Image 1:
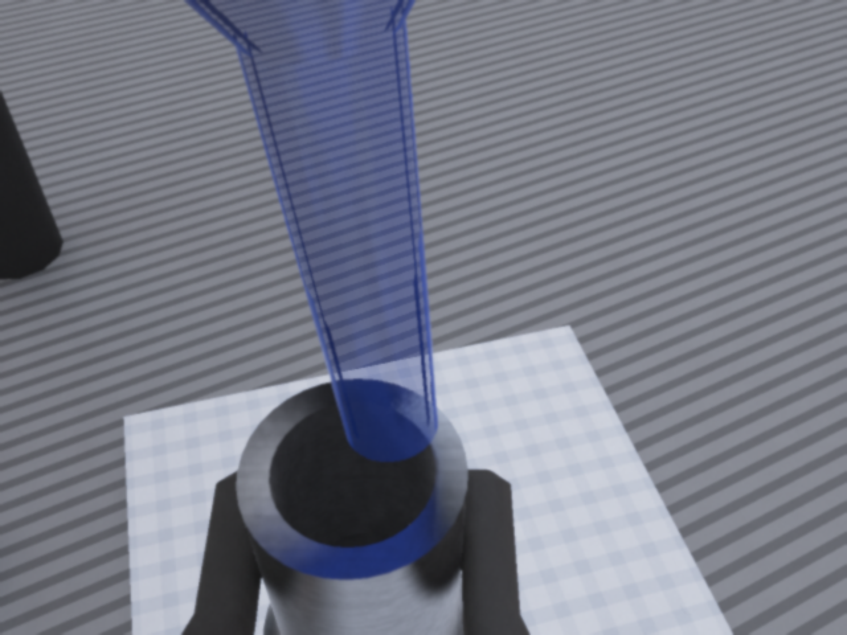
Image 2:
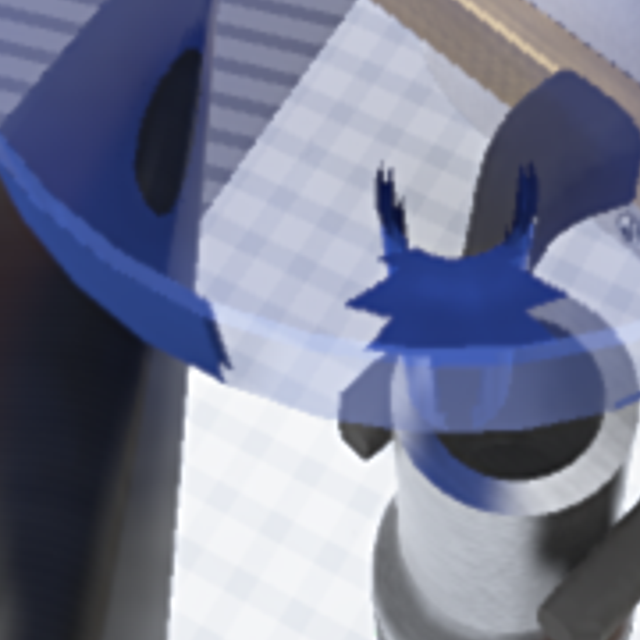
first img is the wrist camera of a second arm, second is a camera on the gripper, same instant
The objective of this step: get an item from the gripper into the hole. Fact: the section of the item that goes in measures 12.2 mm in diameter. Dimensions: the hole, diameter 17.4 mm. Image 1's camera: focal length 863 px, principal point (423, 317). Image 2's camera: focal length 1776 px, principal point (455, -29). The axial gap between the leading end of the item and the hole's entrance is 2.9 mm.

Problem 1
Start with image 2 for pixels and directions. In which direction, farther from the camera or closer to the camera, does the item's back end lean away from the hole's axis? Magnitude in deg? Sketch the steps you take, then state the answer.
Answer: Tip at (457, 380)
50 mm back along its center line: (456, 154)
If it were straight, that would be at (458, 72)
The difference has a component of 78.3 px closer to the camera
At about 11.49 px/mm, that's 78.3 / 11.49 = 6.8 mm
Its back end leans asin(6.8 / 50) = 8° that way, so its tip points farther from the camera
Answer: 8° closer

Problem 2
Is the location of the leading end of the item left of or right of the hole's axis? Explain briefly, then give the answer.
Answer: Tip at (457, 380), hole at (515, 395)
Gap along the axis ≈ 2.9 mm
Pushed straight in, it lands at (457, 394)
Its miss has a component of 57.8 px left
Scale that way ≈ 10.4 px/mm
Offset = 57.8 / 10.4 = 5.6 mm
Answer: Left
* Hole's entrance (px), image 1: (352, 470)
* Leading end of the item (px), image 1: (391, 424)
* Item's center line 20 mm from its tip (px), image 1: (365, 279)
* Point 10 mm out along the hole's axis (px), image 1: (346, 415)
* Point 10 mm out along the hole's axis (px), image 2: (518, 346)
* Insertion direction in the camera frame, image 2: [0.00, 0.63, 0.78]
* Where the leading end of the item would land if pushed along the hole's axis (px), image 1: (392, 439)

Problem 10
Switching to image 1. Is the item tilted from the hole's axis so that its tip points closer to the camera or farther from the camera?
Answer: Closer
